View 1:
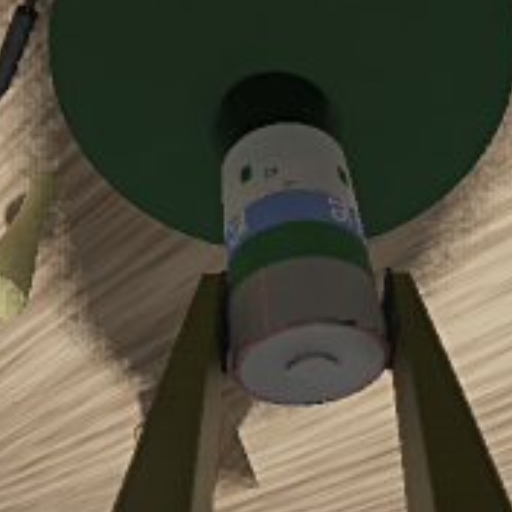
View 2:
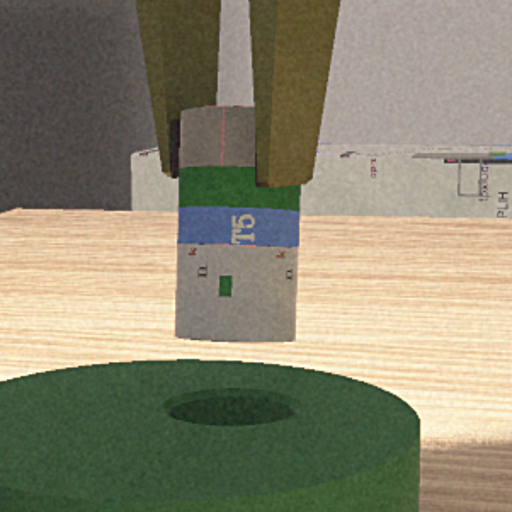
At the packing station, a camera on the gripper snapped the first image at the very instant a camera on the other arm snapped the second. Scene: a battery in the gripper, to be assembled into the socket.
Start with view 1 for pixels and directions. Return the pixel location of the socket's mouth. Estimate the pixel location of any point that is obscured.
(274, 128)
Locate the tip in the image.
(284, 172)
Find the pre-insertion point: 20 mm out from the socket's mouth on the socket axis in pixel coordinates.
(273, 165)
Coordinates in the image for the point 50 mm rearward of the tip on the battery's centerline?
(306, 324)
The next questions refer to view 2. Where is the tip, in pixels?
(234, 339)
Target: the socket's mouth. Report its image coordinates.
(231, 406)
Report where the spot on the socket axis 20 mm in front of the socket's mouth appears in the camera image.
(231, 333)
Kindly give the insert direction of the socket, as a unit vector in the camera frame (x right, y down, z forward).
[0.00, 0.98, 0.20]
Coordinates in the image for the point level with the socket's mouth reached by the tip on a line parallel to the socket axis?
(235, 401)
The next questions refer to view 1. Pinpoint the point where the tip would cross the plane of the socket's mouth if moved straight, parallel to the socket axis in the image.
(284, 139)
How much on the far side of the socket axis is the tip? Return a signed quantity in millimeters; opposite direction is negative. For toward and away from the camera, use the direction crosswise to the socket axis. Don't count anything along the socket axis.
3.6
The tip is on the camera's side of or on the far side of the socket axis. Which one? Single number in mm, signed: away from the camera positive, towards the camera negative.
3.6
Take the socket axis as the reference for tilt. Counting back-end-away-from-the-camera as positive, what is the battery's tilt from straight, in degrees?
7 degrees
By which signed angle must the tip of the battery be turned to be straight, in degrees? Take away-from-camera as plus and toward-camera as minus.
+7°
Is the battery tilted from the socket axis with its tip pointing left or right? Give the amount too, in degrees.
Left, 6°
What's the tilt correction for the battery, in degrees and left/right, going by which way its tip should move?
6° right
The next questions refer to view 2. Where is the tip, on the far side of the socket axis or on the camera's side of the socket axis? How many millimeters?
Far side, 4.5 mm
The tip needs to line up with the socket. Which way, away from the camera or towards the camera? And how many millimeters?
Towards, 4.5 mm
